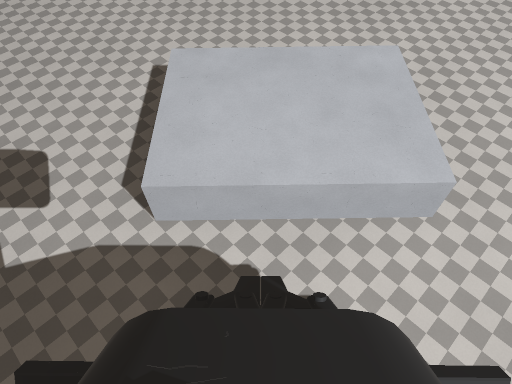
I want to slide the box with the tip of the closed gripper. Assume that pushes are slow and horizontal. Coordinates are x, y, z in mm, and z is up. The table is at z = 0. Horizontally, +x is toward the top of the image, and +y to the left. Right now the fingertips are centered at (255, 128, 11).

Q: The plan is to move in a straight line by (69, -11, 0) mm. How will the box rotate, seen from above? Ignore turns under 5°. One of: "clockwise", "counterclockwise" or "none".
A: none
